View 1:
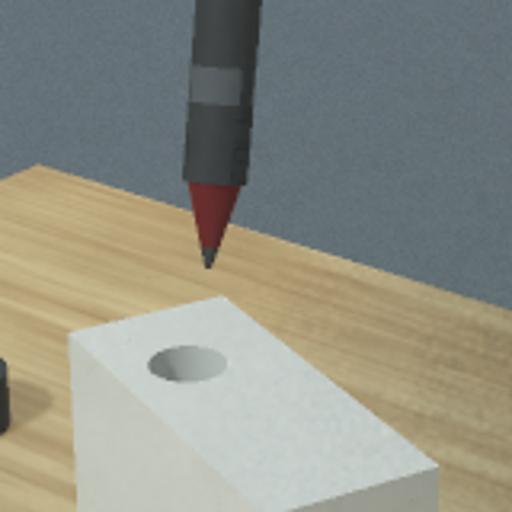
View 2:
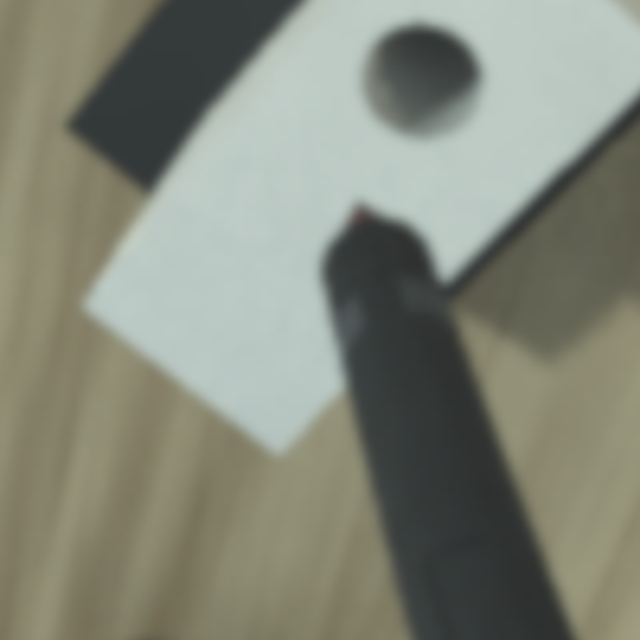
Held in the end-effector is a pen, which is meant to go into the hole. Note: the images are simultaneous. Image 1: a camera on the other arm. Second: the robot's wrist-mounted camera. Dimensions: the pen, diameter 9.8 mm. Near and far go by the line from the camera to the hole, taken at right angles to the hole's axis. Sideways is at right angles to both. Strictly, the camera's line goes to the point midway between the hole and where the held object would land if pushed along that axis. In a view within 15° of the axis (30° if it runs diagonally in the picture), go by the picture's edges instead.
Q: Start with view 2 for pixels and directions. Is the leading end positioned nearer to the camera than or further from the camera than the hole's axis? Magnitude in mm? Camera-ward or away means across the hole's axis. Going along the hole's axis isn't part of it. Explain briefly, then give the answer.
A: View 2: leading end at (358, 205), hole at (422, 82)
View 1: leading end at (208, 268), hole at (187, 363)
Let g be the gap along the axis, d the offset away from view 2's camera, and s the offset to the right in view 2
s ≈ -0.7 mm
In view 2 it looks 12.5 mm out along the axis: 0.4 g + 0.91 d = 12.5
In view 1 it looks 14.2 mm out along the axis: 0.89 g - 0.33 d + 0.32 s = 14.2
Solving: g = 18.3 mm, d = 5.7 mm
Final answer: further, 5.7 mm
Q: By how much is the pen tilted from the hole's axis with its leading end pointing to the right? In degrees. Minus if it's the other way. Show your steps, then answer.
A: Leading end at (358, 205)
50 mm back along its center line: (450, 510)
If it were straight, that would be at (223, 533)
The difference has a component of 202.1 px to the right
At about 14.69 px/mm, that's 202.1 / 14.69 = 13.8 mm
Its tail end leans asin(13.8 / 50) = 16° that way, so its leading end points to the left
Final answer: -16
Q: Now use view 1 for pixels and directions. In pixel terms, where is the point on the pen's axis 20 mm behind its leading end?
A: (218, 134)
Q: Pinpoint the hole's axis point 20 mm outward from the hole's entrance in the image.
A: (184, 246)
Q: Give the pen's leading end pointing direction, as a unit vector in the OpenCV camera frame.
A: [-0.08, 0.99, 0.15]
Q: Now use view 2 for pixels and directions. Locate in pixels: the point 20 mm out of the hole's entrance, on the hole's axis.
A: (384, 165)
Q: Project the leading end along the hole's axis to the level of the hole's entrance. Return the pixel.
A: (394, 126)
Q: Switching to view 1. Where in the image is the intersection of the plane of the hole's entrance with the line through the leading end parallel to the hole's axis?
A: (210, 376)
